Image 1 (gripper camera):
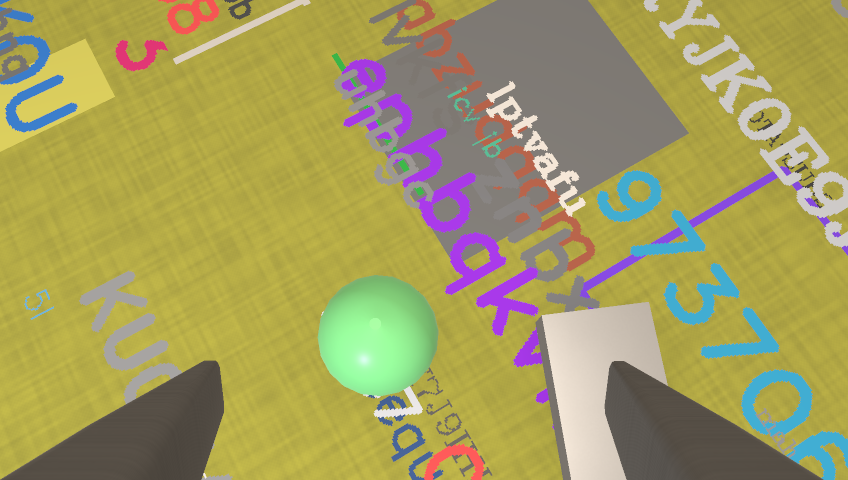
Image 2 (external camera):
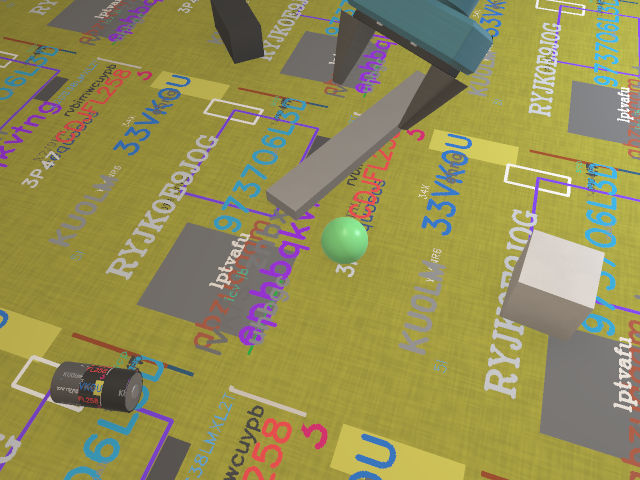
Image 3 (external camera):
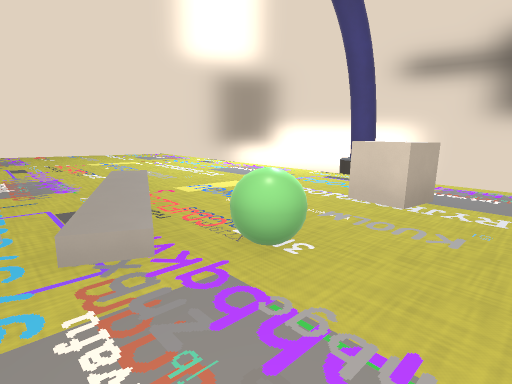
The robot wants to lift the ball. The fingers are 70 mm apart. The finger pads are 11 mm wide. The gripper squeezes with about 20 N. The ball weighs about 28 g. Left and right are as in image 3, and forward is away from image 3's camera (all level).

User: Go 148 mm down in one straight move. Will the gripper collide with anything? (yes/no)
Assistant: no
